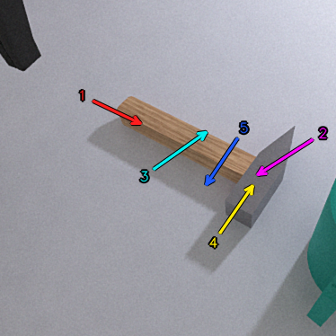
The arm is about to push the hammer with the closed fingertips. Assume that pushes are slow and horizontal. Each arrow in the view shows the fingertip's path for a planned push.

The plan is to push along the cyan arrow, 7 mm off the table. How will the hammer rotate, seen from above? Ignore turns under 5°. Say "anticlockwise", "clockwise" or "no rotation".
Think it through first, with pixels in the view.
The push goes from (154, 168) to (205, 132).
In the view, it goes mostly right.
The center of mass is at (254, 176).
The push's line passes above the center of mass.
Pushing right, above the center of mass, turns it clockwise.
Answer: clockwise
